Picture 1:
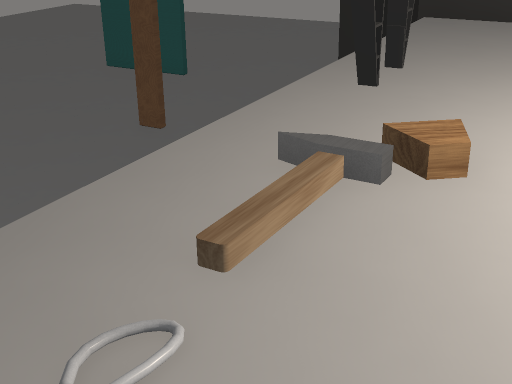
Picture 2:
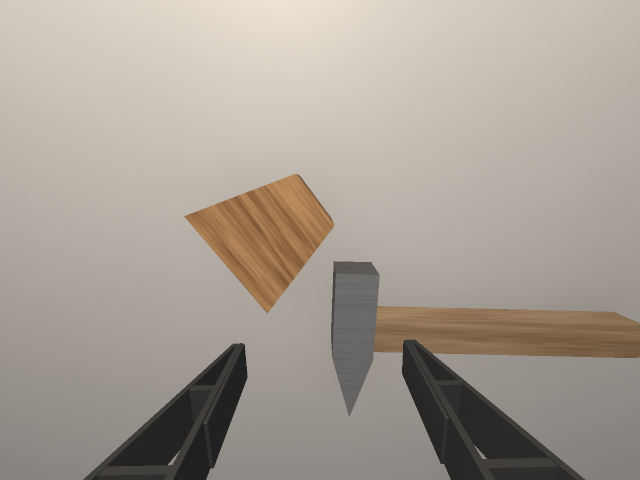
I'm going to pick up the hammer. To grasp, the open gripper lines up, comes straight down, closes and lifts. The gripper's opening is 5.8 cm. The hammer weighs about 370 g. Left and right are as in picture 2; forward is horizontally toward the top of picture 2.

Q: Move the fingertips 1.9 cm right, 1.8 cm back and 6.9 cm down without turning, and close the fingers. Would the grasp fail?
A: Yes.
